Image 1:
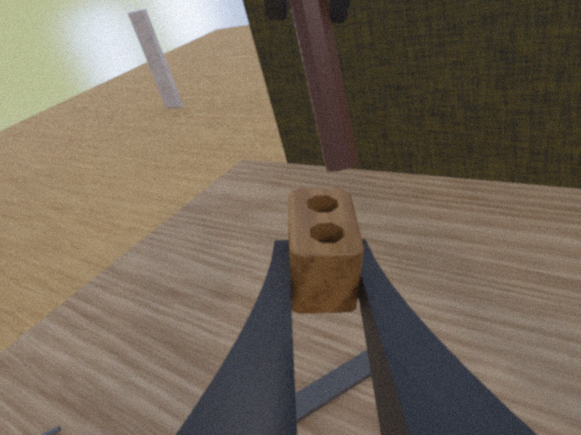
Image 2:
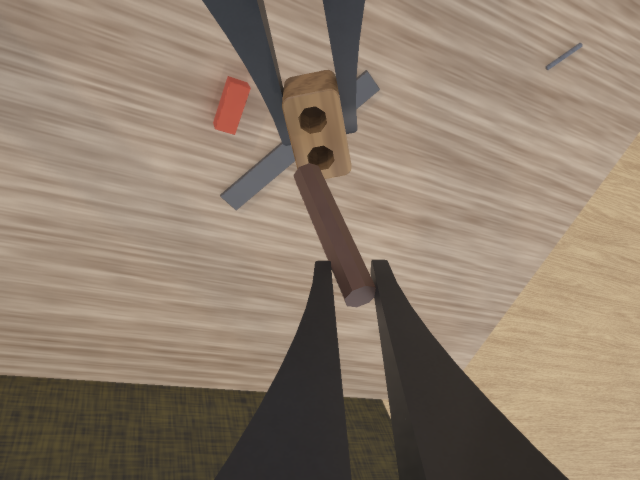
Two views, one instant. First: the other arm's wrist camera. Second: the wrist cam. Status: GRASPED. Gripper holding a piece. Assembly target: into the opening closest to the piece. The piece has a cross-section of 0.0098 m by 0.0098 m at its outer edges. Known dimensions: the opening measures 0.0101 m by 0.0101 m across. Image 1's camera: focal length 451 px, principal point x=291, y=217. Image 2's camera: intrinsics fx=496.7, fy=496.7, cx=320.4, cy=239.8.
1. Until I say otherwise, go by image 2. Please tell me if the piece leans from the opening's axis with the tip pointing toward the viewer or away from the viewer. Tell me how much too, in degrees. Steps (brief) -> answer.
Tip at x=307, y=174
50 mm back along its center line: x=354, y=281
If it were straight, that would be at x=308, y=257
The difference has a component of 32.8 px away from the viewer
At about 2.68 px/mm, that's 32.8 / 2.68 = 12.2 mm
Its tail end leans asin(12.2 / 50) = 14° that way, so its tip points toward the viewer
Final answer: Toward, 14 deg

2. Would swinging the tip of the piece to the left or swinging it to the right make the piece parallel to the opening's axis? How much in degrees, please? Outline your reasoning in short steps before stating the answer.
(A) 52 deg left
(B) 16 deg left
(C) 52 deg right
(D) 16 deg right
Tip at x=307, y=174
50 mm back along its center line: x=354, y=281
If it were straight, that would be at x=308, y=257
The difference has a component of 45.8 px to the right
At about 3.42 px/mm, that's 45.8 / 3.42 = 13.4 mm
Its tail end leans asin(13.4 / 50) = 16° that way, so its tip points to the left
Final answer: D

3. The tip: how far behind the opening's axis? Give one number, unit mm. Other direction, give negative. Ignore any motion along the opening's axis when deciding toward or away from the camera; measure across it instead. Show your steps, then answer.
Image 2: tip at x=307, y=174, opening at x=320, y=158
Image 1: tip at x=342, y=166, opening at x=322, y=203
Let g be the gap along the axis, d the offset away from image 2's camera, and s the offset to the right in image 2
s ≈ -5.4 mm
In image 2 it looks 5.5 mm out along the axis: 0.44 g + 0.9 d + 0.03 s = 5.5
In image 1 it looks 11.7 mm out along the axis: 0.83 g + 0.55 d + 0.03 s = 11.7
Solving: g = 15.0 mm, d = -1.0 mm
Final answer: -1.0

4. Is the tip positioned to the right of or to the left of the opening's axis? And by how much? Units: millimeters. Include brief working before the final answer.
Tip at x=307, y=174, opening at x=320, y=158
Gap along the axis ≈ 14.8 mm
Pushed straight in, it lands at x=306, y=156
Its miss has a component of 14.0 px to the left
Scale that way ≈ 2.57 px/mm
Offset = 14.0 / 2.57 = 5.4 mm
Final answer: Left, 5.4 mm
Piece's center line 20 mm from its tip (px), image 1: x=328, y=101
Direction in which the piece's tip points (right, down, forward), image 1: [0.23, 0.92, 0.31]
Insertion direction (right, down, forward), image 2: [-0.03, -0.58, 0.82]
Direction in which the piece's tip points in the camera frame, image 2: [-0.30, -0.73, 0.62]
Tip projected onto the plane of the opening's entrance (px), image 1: x=339, y=206
